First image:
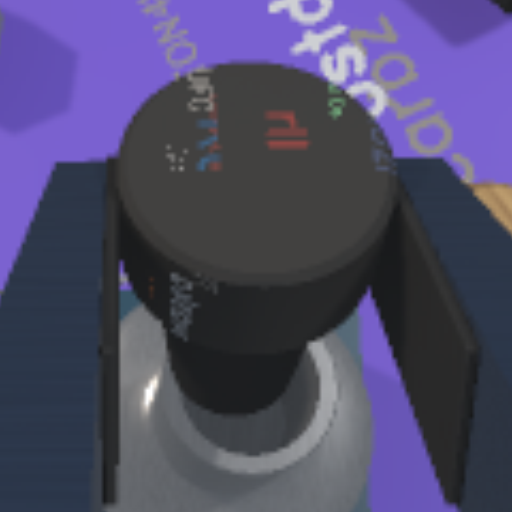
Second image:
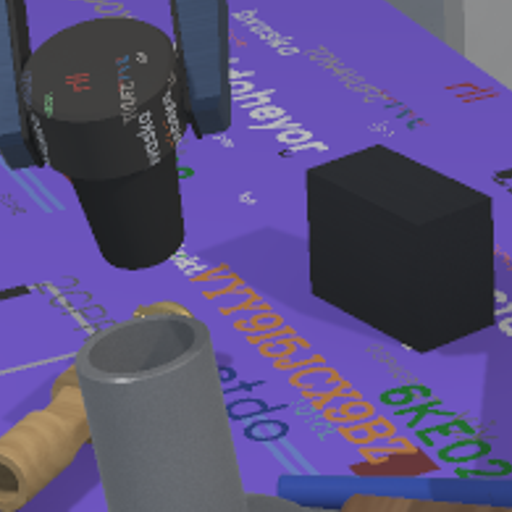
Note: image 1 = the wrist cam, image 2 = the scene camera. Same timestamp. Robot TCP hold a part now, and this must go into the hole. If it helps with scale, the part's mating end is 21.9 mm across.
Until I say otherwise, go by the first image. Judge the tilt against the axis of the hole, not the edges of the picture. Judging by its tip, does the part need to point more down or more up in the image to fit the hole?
up

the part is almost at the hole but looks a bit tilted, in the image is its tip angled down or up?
its tip is angled down.

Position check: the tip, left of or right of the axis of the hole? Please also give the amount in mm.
left, 4.7 mm
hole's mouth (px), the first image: (249, 384)
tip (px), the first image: (231, 358)
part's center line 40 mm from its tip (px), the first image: (251, 195)
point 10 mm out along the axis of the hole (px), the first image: (256, 374)
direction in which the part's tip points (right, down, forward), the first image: [0.04, 0.59, 0.81]
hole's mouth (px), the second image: (141, 346)
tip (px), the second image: (142, 239)
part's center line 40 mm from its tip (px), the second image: (103, 90)
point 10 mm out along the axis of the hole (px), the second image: (132, 302)
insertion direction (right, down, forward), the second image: [0.17, 0.94, 0.28]
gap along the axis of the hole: 23.4 mm
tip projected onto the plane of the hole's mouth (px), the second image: (164, 342)
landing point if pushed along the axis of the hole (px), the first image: (219, 383)
